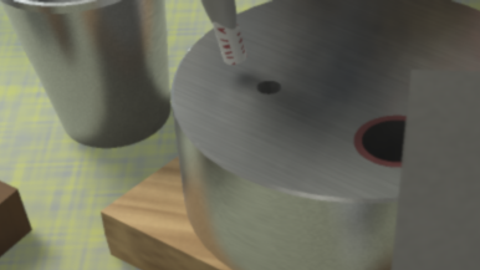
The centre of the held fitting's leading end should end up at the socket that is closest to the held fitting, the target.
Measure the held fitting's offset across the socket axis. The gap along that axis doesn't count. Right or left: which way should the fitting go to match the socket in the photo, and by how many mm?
Right, 7 mm
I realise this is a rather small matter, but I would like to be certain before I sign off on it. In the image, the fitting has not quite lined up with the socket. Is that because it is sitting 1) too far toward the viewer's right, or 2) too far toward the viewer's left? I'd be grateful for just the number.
2
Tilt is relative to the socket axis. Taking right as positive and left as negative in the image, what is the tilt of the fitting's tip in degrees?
10°
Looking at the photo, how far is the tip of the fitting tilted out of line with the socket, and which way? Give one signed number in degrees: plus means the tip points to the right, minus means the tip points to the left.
10°
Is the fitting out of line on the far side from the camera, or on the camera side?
On the far side from the camera, 6 mm.
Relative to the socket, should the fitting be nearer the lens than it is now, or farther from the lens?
Nearer
